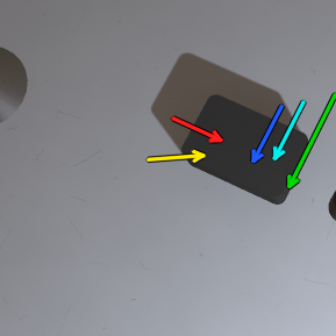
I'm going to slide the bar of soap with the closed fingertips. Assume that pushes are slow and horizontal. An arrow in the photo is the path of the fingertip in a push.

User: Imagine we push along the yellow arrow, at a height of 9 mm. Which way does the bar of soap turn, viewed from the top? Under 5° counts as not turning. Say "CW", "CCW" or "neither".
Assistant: neither
